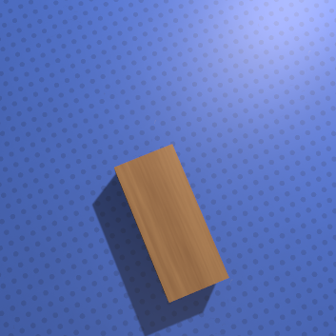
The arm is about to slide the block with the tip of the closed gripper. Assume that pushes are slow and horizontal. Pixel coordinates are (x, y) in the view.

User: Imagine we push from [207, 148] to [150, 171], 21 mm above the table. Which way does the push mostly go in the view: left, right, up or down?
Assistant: left

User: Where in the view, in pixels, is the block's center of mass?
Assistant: [169, 222]

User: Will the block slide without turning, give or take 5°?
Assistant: No.
